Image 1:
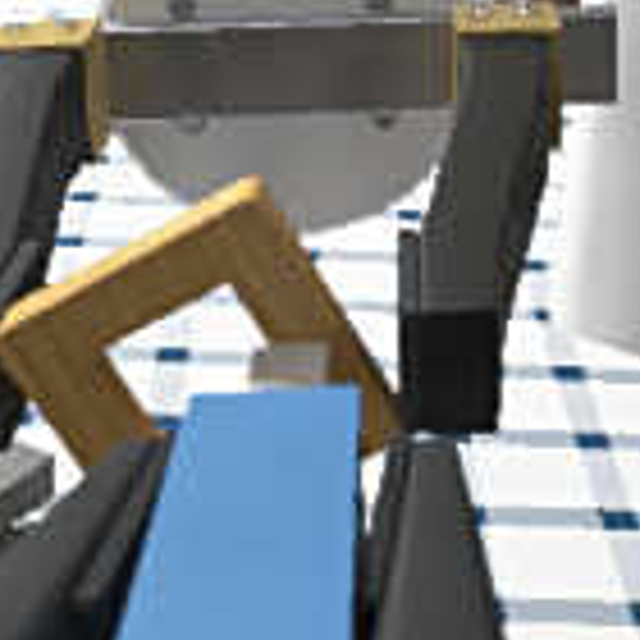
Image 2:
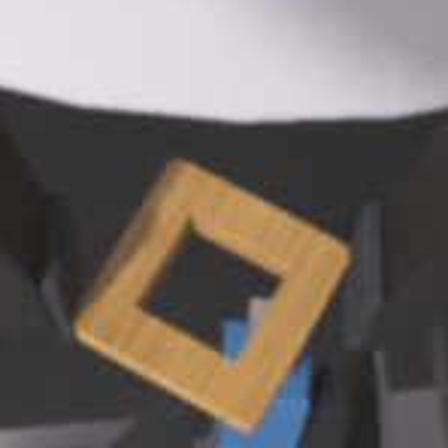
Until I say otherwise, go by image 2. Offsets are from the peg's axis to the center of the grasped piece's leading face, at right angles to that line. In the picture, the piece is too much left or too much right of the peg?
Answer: Too much left
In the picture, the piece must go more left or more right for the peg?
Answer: More right
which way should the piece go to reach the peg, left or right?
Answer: right
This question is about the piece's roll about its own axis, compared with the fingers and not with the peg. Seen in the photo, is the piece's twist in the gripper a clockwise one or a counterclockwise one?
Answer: It's a clockwise twist.
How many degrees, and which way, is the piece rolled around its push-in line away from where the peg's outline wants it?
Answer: 28° clockwise.
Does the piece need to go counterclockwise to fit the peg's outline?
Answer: Yes
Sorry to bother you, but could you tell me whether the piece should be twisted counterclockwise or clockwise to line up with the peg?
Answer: Counterclockwise
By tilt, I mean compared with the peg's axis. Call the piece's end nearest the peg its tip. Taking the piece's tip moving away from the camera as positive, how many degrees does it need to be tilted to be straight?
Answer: -4°
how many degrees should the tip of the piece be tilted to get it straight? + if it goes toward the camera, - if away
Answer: +4°
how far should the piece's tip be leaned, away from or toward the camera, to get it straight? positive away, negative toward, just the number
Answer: -4°
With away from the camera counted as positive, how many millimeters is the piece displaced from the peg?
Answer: 1.5 mm
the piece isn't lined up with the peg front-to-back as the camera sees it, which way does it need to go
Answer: forward, toward the camera
